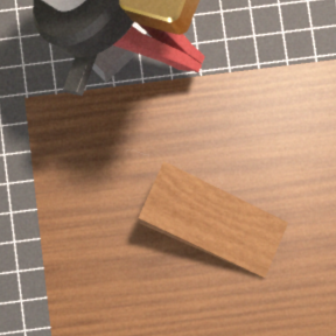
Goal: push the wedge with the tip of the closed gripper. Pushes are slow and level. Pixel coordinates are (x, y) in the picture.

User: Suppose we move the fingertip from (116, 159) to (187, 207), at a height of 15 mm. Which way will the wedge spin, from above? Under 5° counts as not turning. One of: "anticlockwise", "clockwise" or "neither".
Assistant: neither

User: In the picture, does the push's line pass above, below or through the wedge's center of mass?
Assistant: Through it

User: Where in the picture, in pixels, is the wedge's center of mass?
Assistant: (196, 213)
